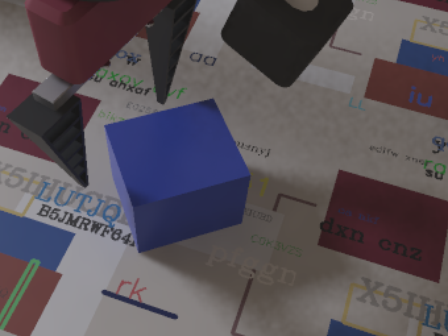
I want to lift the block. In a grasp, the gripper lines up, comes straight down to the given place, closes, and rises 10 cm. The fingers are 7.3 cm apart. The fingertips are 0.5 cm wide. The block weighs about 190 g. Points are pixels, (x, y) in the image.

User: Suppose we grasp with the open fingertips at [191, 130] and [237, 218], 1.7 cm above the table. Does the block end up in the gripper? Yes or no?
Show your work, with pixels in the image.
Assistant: Way in: clear.
The fingers overlap it by 3.5 cm from their tips.
Width at the pads: 5.9 cm
Once gripped, the pads press on it head-on.
Weight: about 190 g
Center of mass: [175, 176], 2.6 cm horizontally from the middle of where it's gripped
The pads can hold that.
Answer: Yes
